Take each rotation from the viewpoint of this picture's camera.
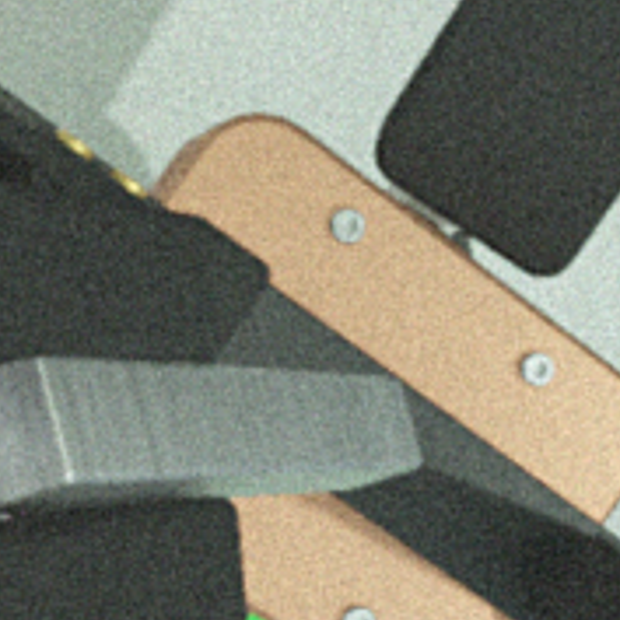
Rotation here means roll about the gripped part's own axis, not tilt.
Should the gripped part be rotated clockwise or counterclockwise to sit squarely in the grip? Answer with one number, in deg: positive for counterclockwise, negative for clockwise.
-13
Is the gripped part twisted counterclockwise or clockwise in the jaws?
counterclockwise
